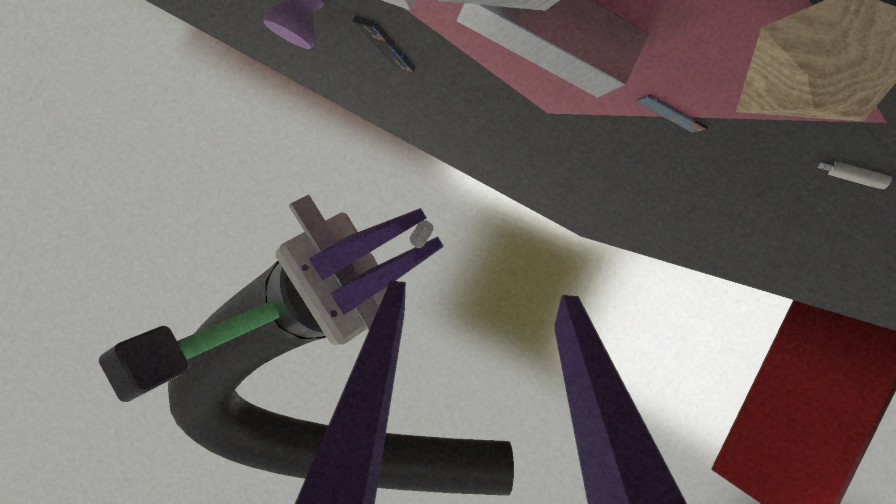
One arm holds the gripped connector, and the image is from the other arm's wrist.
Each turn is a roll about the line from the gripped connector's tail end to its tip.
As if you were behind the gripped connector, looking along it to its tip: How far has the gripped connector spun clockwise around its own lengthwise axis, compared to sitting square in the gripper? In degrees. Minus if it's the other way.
+26

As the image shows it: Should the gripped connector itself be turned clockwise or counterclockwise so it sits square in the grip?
Clockwise

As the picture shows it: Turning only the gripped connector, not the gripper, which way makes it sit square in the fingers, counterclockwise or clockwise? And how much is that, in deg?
Clockwise, 26°
